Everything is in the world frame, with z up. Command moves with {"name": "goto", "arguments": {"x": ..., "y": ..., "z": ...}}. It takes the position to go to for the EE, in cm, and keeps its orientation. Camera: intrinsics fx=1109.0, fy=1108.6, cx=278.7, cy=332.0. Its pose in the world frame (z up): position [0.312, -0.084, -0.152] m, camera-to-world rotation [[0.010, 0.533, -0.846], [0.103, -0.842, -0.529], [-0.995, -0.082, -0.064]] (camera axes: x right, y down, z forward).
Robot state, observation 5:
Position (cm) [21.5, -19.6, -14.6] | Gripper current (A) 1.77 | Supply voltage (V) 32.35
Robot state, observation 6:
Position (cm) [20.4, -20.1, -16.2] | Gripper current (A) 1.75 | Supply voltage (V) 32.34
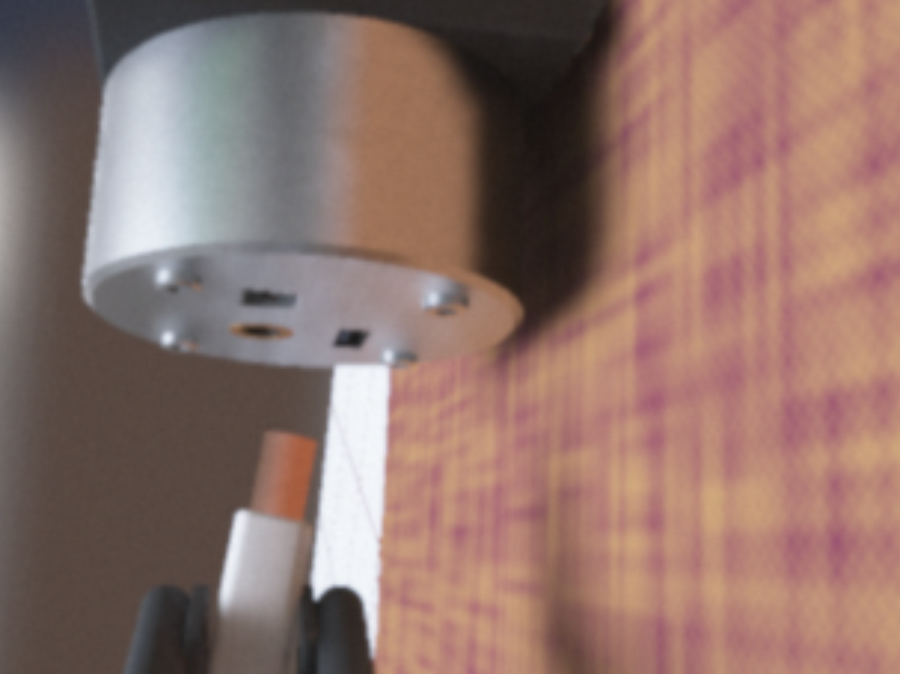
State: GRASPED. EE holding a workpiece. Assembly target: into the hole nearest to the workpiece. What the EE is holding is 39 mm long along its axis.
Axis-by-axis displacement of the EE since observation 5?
[-1.1, -0.5, -1.6]

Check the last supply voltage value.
32.34 V
